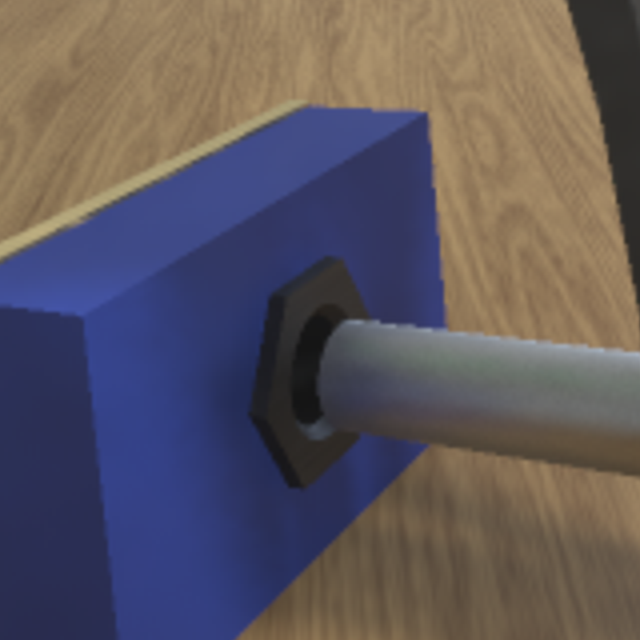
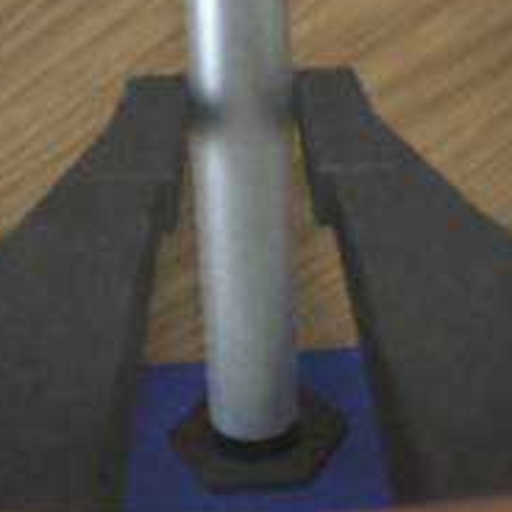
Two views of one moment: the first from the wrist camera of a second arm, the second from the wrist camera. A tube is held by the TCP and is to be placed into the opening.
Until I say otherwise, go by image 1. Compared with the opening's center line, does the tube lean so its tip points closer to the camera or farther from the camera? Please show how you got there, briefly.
Tip at (347, 374)
30 mm back along its center line: (534, 400)
If it were straight, that would be at (539, 400)
The difference has a component of 5.5 px closer to the camera
At about 2.74 px/mm, that's 5.5 / 2.74 = 2.0 mm
Its tail end leans asin(2.0 / 30) = 4° that way, so its tip points farther from the camera
Answer: Farther
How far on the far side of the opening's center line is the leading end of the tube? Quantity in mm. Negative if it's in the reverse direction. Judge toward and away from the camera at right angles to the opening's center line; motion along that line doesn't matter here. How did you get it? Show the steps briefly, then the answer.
Image 1: tip at (347, 374), opening at (324, 371)
Image 2: tip at (253, 411), opening at (256, 428)
Let g be the gap along the axis, d the offset away from image 1's camera, and s the offset downward in image 1
s ≈ 0.1 mm
In image 1 it looks 3.4 mm out along the axis: 0.88 g + 0.48 d = 3.4
In image 2 it looks -0.1 mm across the axis (right is positive): -0.88 d + 0.48 s = -0.1
Solving: g = 3.8 mm, d = 0.2 mm
Answer: +0.2
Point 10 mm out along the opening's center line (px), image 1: (384, 379)
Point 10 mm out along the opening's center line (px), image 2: (251, 384)
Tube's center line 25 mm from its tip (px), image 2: (249, 294)
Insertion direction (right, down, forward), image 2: [0.11, 0.96, 0.27]
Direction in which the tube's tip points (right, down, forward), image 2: [0.05, 0.95, 0.30]
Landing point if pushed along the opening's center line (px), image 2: (255, 428)
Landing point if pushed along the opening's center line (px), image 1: (324, 371)
